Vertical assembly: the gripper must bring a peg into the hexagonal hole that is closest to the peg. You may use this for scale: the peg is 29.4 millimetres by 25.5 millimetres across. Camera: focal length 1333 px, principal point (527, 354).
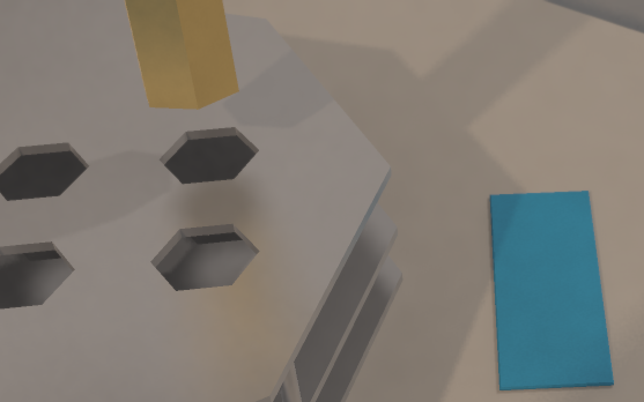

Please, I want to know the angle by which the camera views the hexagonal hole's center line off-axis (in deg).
54°
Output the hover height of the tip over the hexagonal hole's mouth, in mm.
21.8 mm
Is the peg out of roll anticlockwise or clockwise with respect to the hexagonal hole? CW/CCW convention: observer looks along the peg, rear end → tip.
clockwise
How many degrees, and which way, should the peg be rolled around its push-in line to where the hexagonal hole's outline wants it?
19° counterclockwise.
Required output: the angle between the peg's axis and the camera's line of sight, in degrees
67°
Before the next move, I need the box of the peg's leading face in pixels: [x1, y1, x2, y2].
[144, 71, 238, 109]
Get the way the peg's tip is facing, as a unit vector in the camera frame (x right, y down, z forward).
[0.05, 0.81, 0.58]
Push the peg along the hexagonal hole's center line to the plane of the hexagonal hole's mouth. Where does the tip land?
(205, 150)
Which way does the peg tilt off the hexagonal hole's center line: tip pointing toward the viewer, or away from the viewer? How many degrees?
toward, 11°
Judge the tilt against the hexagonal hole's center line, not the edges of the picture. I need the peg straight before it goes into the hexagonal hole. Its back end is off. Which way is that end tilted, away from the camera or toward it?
Away from the camera.
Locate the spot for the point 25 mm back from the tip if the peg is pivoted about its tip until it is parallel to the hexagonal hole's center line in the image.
(173, 13)
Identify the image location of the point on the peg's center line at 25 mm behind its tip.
(174, 6)
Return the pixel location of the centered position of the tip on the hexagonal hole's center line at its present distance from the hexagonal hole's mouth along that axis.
(195, 94)
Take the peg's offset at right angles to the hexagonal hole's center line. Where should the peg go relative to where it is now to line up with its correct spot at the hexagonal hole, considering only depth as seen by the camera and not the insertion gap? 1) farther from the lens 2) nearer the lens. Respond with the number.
2
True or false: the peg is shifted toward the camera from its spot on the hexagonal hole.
False
